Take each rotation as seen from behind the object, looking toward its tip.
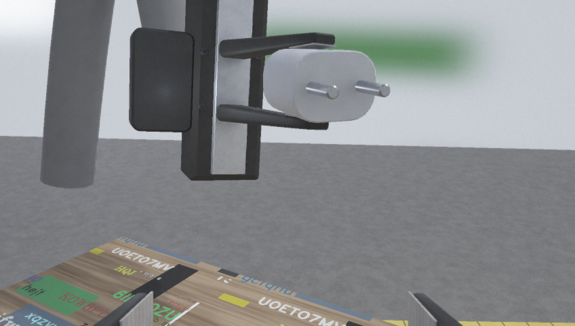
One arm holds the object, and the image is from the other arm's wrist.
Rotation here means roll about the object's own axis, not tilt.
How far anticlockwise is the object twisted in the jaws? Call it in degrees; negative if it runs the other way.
-5.1
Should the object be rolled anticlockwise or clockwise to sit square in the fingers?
Anticlockwise
